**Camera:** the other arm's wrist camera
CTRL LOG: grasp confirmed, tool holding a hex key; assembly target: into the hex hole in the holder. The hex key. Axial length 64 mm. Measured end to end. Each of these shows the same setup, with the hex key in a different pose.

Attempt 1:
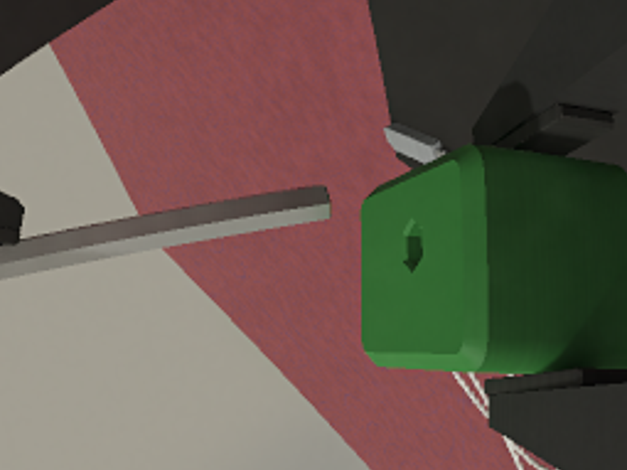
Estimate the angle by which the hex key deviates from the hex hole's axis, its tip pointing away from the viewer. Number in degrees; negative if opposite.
-5

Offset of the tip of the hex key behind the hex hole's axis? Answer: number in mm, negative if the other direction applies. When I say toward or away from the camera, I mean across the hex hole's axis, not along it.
10.3
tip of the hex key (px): (326, 200)
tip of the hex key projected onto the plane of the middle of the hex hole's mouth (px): (382, 204)
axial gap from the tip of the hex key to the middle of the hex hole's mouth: 7.8 mm

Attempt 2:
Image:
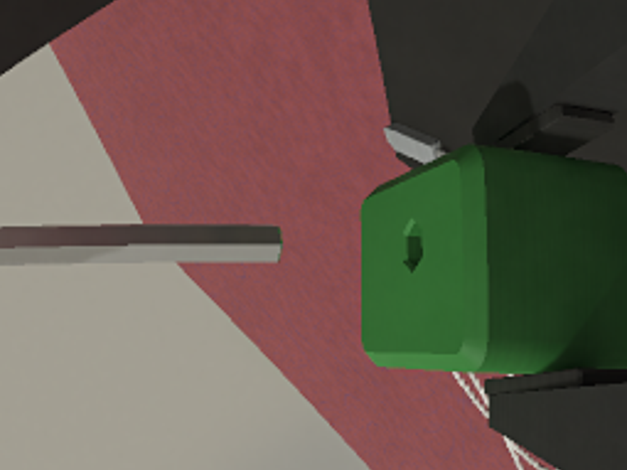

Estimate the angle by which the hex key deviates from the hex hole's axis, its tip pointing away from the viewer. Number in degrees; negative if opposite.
0

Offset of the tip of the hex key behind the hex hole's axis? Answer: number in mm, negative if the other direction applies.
3.6
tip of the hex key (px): (277, 243)
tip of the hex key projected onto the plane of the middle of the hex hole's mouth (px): (400, 249)
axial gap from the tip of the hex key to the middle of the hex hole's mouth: 16.2 mm
